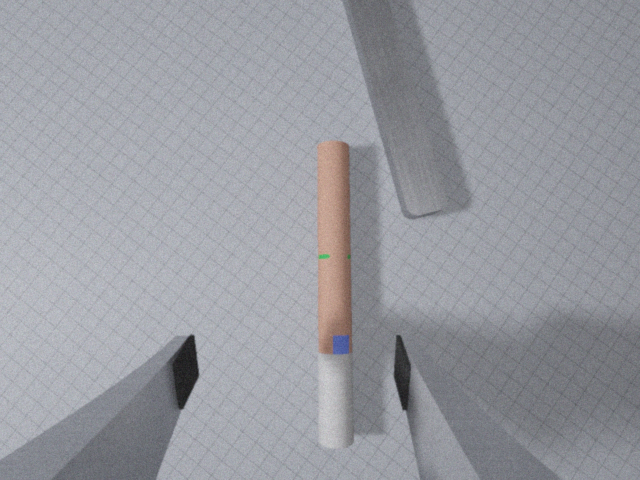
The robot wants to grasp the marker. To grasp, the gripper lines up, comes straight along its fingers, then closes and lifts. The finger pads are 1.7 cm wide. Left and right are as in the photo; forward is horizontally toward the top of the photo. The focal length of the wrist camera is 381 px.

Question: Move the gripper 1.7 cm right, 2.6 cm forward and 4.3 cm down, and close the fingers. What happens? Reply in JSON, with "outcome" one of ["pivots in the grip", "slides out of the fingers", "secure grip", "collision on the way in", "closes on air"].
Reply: {"outcome": "secure grip"}
